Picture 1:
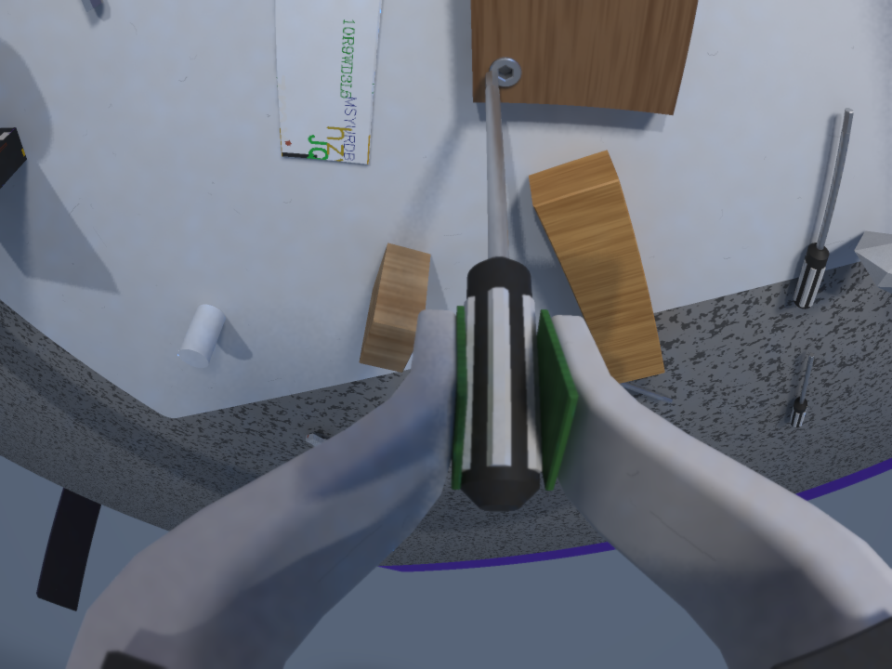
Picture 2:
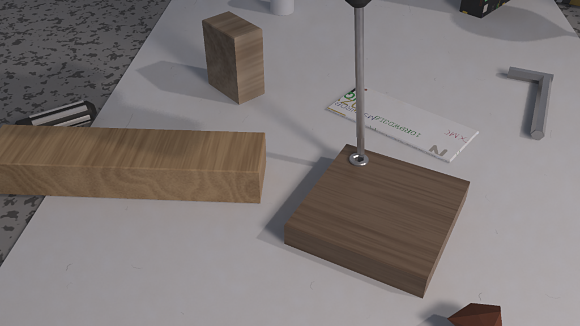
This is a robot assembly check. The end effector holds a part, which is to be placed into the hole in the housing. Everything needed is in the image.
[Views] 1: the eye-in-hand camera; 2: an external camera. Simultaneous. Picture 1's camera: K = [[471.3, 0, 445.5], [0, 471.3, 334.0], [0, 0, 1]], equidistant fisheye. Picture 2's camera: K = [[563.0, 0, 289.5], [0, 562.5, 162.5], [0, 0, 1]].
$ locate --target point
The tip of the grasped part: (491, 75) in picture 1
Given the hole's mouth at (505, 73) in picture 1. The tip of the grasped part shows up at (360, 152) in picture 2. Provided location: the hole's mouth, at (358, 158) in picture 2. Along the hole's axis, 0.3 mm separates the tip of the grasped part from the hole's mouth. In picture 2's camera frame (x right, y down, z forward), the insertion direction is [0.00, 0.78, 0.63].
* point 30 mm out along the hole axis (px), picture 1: (512, 115)

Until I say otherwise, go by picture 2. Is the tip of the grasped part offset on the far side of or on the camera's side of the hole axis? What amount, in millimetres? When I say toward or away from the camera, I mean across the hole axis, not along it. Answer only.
far side, 4.3 mm
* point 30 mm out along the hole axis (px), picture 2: (363, 108)
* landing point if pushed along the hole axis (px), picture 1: (491, 75)

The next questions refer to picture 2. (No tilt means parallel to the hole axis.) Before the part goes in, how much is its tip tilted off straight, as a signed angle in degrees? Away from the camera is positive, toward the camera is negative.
-2°

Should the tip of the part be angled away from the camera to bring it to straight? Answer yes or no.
yes

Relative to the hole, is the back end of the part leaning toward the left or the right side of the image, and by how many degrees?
Toward the left side, 5 degrees
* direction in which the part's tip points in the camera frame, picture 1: [0.05, -0.86, 0.51]
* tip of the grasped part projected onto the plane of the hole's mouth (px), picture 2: (360, 153)
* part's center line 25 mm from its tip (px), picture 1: (493, 117)
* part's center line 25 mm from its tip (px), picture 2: (360, 110)

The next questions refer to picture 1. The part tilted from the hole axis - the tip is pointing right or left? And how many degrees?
right, 1°
